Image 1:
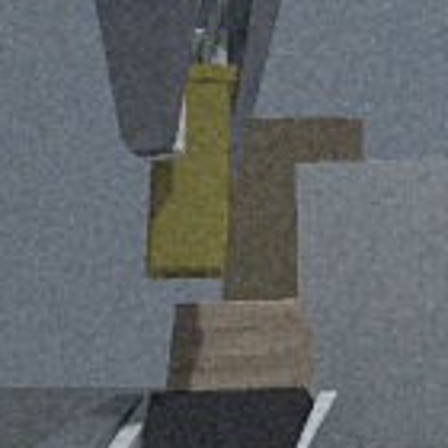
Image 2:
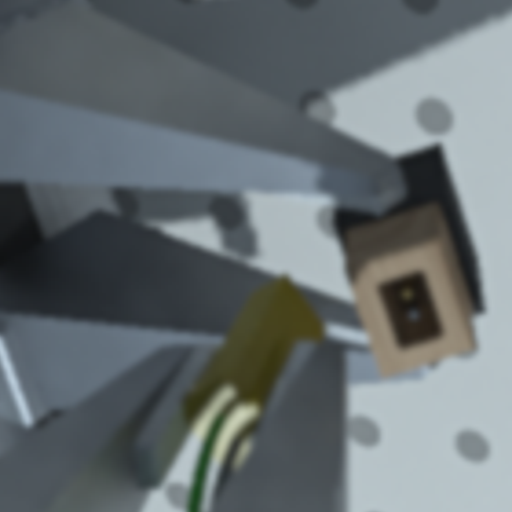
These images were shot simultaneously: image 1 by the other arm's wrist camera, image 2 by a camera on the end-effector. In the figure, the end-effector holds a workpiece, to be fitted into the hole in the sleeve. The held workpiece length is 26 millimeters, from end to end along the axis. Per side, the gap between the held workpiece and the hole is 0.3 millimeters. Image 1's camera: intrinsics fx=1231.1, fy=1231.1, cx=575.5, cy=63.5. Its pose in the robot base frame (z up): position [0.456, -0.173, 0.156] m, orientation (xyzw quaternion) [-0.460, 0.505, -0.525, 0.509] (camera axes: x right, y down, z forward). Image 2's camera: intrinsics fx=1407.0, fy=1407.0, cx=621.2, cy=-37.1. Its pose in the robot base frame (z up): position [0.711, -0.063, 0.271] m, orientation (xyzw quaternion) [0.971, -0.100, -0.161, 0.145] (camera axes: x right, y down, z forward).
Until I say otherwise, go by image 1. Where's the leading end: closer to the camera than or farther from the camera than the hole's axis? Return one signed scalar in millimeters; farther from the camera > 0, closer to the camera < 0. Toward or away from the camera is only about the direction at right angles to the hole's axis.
-12.1
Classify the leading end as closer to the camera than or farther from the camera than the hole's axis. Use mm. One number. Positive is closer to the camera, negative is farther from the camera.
12.1
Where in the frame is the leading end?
(185, 274)
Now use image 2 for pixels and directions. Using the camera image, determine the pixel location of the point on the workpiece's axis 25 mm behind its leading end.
(231, 423)
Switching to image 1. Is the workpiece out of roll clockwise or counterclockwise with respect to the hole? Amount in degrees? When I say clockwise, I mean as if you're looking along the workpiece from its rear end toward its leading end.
Counterclockwise, 17 deg
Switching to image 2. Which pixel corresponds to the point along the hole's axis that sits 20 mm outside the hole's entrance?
(413, 393)
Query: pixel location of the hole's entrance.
(411, 310)
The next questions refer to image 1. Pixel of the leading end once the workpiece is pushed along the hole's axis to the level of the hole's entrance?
(184, 281)
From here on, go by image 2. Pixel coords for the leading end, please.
(289, 311)
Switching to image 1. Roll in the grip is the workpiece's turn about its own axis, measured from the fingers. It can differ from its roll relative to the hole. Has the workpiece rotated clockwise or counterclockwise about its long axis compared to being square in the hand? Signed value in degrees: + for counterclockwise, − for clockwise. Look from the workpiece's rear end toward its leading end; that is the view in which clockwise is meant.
32
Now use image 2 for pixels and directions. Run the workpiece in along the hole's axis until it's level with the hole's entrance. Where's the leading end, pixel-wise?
(290, 308)
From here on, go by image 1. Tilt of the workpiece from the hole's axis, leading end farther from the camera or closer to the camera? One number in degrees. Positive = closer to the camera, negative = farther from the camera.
-9
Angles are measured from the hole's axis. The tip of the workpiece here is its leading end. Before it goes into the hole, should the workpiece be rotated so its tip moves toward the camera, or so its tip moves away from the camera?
It should be rotated so its tip moves toward the camera.
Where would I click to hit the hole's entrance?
(247, 316)
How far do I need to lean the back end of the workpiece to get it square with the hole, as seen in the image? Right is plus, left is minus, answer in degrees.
4°
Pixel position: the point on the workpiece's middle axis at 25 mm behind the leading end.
(191, 81)
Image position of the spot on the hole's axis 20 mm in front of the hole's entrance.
(258, 176)
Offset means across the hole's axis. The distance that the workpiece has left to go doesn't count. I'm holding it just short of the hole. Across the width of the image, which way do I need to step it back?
To the right.
